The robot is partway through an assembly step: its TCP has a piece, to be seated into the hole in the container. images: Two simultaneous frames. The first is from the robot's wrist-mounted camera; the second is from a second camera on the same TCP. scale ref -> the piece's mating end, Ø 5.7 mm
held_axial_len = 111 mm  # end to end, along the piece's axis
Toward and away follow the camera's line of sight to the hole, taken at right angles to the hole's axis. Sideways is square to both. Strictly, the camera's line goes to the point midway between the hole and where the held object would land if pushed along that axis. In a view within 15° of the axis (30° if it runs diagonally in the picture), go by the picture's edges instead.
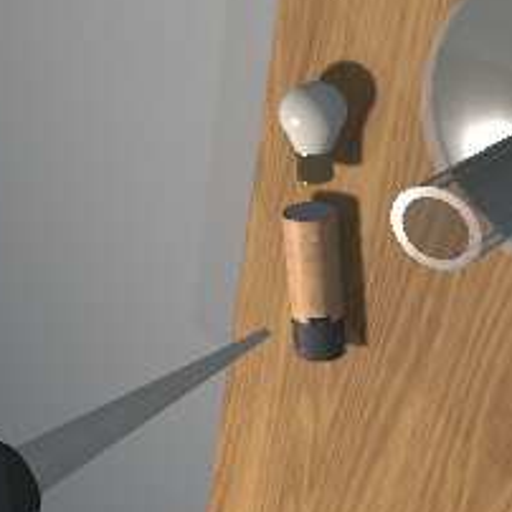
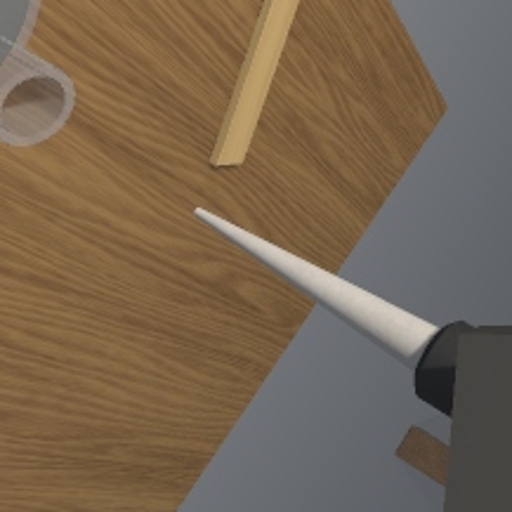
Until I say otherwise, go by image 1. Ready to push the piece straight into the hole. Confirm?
Yes. It's lined up and straight, so guide it straight in.
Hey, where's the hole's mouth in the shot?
[434, 228]
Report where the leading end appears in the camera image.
[267, 332]
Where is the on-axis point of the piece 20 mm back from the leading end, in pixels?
[142, 404]
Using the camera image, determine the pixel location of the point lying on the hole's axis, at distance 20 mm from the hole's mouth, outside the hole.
[333, 286]
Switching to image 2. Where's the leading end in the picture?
[197, 211]
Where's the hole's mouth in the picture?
[33, 106]
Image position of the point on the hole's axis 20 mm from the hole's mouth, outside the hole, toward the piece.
[133, 166]
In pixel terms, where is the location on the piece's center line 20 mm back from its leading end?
[317, 283]
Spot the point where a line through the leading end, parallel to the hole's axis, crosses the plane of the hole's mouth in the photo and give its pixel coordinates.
[28, 110]
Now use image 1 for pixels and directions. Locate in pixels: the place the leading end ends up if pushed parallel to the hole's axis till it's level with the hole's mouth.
[439, 232]
